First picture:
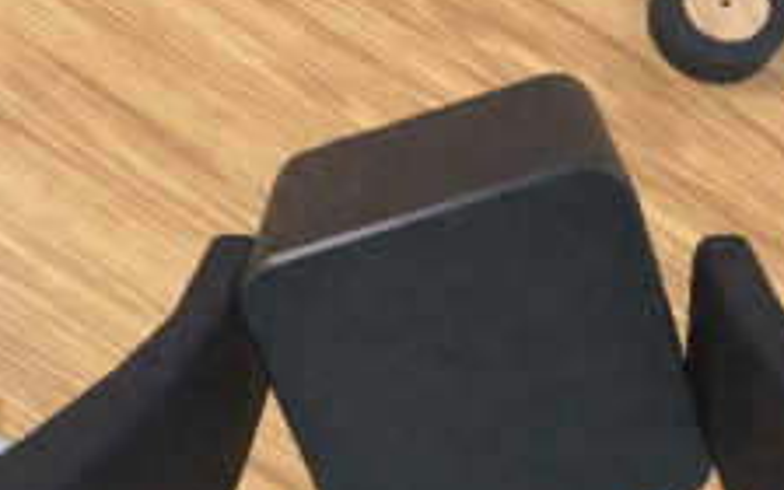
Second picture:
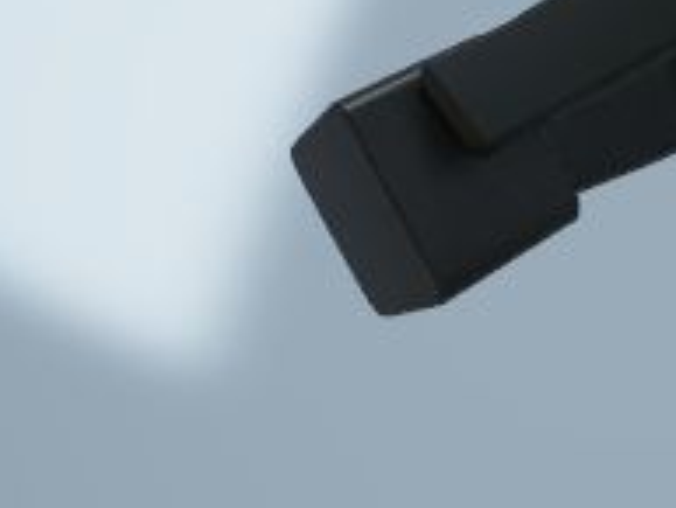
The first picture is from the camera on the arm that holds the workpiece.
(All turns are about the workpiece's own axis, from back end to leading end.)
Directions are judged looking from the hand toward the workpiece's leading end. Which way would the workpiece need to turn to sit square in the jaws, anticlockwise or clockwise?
clockwise
